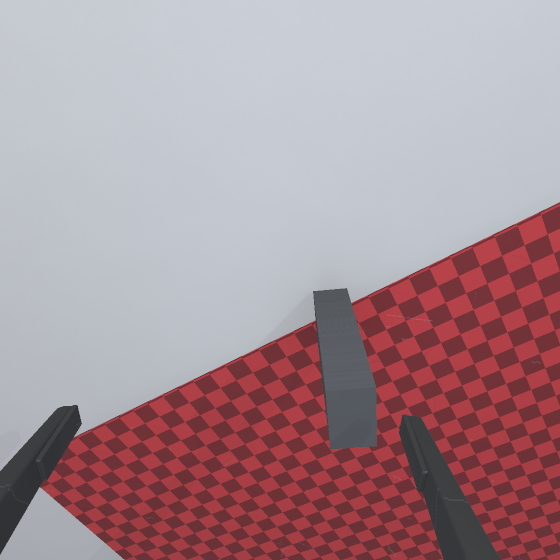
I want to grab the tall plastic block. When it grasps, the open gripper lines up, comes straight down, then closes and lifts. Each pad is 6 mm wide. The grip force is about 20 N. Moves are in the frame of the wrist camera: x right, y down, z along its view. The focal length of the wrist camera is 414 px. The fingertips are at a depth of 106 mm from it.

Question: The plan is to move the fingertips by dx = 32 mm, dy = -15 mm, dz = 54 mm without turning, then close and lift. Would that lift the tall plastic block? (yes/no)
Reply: yes
